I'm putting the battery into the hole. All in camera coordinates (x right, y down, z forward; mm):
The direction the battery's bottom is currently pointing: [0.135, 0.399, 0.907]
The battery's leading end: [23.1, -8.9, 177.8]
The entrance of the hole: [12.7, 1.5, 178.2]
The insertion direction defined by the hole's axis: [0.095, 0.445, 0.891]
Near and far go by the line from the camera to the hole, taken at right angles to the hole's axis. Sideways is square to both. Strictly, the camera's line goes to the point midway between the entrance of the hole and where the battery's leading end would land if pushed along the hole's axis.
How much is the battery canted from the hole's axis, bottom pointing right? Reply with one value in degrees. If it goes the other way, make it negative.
2

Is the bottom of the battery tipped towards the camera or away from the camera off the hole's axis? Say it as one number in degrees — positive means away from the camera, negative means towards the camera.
3

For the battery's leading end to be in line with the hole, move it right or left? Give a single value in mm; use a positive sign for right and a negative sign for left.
-10

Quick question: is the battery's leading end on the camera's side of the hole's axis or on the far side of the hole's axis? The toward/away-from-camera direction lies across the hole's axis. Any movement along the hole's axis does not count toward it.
far side
